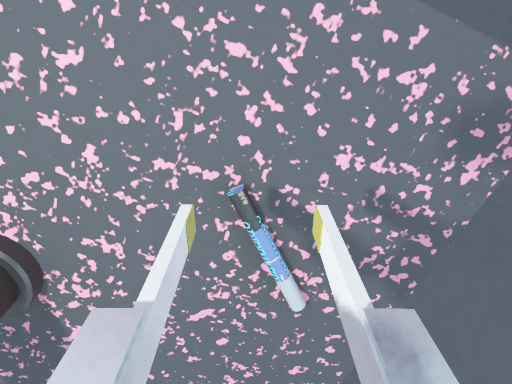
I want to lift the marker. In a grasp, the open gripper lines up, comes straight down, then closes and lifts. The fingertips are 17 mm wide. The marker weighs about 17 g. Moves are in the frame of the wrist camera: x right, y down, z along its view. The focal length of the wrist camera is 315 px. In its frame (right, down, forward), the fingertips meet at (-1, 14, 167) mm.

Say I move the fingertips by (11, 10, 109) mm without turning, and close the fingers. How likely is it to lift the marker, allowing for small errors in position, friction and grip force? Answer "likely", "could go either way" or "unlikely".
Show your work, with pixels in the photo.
Open fingertips: (231, 219) and (302, 219)
Their height above the table: 6 mm
Way in: clear.
The fingers overlap it by 10 mm from their tips.
Width at the pads: 21 mm
Once gripped, the pads press on it head-on.
Weight: about 17 g
Center of mass: (270, 252), 38 mm horizontally from the middle of where it's gripped
The pads can hold that.
Answer: likely

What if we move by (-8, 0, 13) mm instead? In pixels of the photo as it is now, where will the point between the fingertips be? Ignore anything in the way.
(240, 216)

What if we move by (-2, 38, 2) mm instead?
(250, 288)

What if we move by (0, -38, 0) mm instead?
(254, 147)

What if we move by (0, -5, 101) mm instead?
(254, 202)

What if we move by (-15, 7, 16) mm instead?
(228, 228)

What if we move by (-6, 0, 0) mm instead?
(242, 218)

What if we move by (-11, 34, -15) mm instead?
(231, 291)

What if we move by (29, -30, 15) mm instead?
(304, 164)
